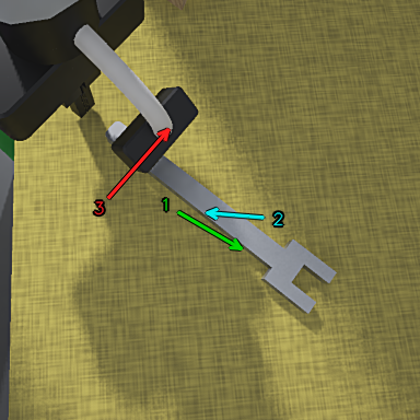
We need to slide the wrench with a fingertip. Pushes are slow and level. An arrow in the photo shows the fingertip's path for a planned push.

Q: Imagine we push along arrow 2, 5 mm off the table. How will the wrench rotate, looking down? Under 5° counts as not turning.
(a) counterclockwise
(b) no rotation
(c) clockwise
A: b
